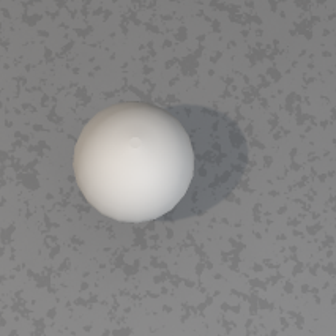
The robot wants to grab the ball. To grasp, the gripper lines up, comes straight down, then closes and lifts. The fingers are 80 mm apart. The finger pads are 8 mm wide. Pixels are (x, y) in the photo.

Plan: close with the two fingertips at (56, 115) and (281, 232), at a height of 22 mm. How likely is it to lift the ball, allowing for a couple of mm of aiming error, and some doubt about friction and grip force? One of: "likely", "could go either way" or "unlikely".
likely
